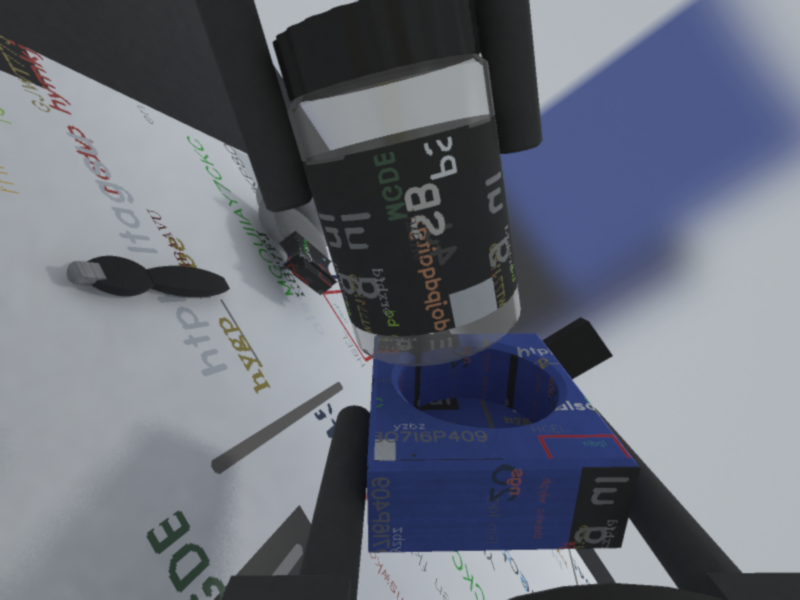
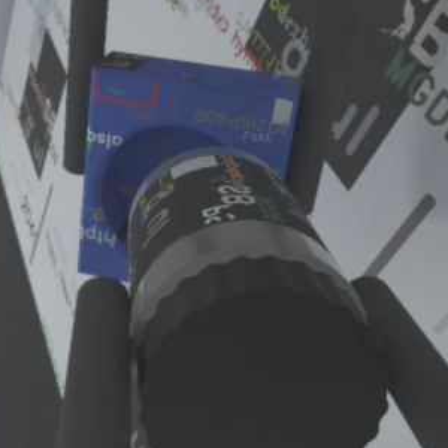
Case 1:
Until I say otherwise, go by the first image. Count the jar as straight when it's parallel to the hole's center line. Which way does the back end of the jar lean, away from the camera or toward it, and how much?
Toward the camera, 5 degrees.

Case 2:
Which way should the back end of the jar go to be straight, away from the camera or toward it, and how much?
Away from the camera, 5 degrees.

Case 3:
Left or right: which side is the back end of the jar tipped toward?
Left

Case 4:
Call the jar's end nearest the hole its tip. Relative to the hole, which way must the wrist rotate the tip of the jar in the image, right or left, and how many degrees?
Left, 13 degrees

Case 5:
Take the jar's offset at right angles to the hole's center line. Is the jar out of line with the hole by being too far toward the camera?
Yes

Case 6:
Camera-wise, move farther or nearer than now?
Farther

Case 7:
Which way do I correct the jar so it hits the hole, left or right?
right
